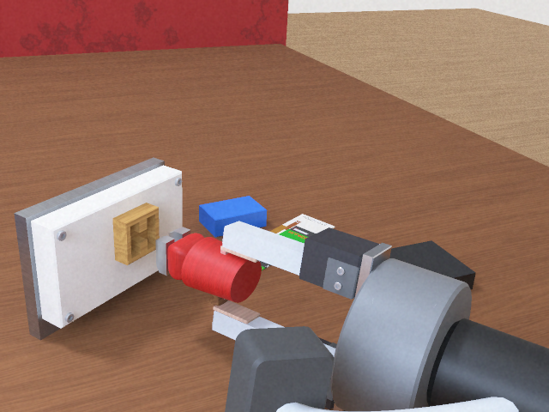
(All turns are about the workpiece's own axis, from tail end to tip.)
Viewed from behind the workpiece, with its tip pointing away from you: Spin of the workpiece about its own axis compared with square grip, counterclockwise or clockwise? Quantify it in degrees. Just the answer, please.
counterclockwise, 9°
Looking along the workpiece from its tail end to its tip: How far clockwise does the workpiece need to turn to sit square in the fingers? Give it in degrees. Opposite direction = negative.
9
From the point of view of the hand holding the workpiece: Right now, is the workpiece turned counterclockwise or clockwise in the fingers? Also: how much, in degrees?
counterclockwise, 9°
